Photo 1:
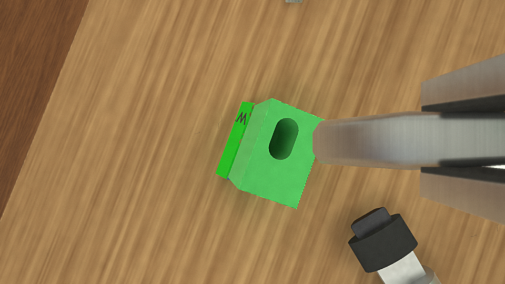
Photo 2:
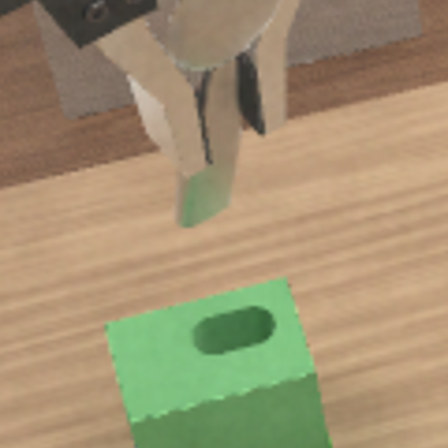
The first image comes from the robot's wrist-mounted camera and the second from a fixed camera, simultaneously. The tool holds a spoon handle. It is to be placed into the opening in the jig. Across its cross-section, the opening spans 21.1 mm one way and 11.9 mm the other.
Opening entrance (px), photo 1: [283, 138]
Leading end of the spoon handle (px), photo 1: [316, 142]
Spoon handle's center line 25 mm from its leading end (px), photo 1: [373, 141]
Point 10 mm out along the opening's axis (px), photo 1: [290, 139]
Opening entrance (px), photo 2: [233, 330]
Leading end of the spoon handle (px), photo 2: [201, 215]
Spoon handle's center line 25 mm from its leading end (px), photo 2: [208, 166]
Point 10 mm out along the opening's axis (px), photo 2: [228, 307]
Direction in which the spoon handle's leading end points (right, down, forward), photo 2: [-0.23, 0.38, 0.90]
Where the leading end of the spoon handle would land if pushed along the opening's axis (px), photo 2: [227, 327]
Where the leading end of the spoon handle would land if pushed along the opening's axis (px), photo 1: [280, 140]

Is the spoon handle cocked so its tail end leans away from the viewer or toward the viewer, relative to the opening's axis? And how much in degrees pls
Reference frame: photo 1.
Away, 16.4°

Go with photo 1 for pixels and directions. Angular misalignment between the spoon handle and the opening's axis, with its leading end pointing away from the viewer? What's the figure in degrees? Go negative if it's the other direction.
-16.4

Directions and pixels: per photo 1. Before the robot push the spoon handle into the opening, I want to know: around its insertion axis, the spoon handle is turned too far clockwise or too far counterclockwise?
Too far counterclockwise

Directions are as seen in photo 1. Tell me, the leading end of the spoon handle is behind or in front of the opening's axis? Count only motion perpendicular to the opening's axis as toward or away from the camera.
In front

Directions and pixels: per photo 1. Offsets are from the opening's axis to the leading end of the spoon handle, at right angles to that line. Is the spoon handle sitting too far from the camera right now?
No

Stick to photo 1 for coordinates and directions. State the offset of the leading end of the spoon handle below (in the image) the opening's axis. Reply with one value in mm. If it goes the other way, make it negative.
+0.7
